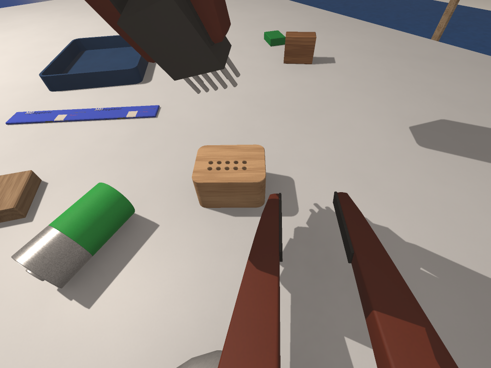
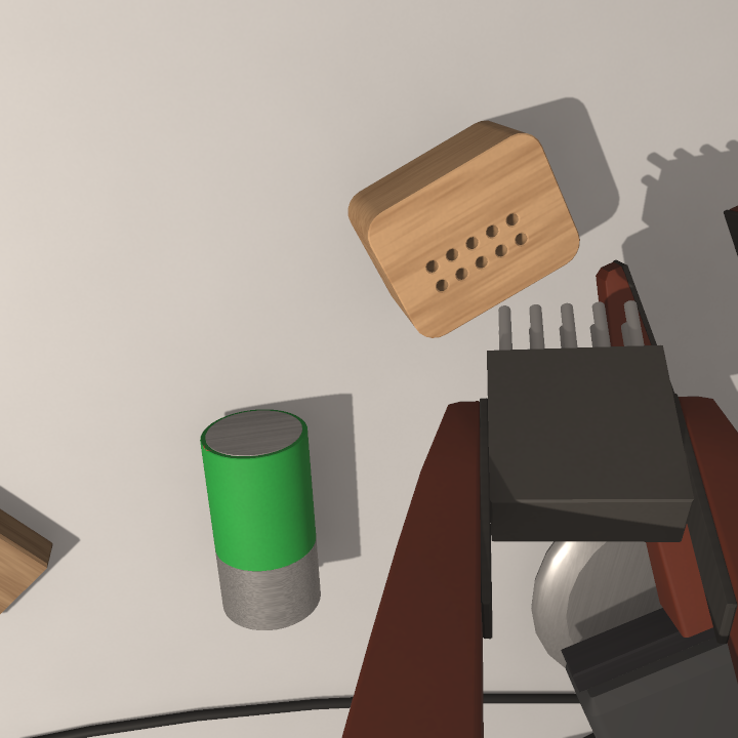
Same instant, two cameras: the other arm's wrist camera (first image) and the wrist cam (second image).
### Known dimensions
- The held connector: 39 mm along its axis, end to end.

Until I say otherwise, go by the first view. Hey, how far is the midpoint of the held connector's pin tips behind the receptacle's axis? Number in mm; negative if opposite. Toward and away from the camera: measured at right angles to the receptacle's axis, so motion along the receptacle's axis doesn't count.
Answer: 1.7
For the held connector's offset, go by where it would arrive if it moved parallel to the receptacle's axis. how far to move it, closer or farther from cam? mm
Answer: closer, 1.7 mm
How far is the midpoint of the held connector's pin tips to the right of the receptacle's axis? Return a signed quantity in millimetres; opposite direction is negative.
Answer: 0.2
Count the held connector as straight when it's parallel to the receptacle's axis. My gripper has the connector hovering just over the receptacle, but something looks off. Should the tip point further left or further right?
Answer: Further left.
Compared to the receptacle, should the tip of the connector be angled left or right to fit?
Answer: Left.
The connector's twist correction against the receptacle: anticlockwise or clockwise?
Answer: The twist correction is anticlockwise.
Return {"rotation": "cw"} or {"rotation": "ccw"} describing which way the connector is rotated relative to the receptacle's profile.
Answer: {"rotation": "cw"}
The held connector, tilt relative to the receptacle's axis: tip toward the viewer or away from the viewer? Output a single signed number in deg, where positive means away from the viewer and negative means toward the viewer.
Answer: 14
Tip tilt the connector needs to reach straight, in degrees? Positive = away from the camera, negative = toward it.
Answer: -14°
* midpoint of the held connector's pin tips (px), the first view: [217, 84]
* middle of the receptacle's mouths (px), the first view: [227, 165]
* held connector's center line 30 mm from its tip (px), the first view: [168, 23]
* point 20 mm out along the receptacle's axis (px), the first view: [224, 138]
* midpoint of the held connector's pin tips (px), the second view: [566, 318]
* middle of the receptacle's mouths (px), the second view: [477, 253]
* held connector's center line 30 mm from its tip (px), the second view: [581, 467]
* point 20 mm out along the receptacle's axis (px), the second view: [509, 278]
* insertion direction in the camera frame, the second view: [-0.20, -0.38, 0.90]
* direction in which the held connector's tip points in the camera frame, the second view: [0.08, -0.76, 0.64]
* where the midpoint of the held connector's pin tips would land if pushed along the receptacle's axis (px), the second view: [474, 246]
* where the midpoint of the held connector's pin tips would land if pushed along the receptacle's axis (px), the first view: [227, 163]
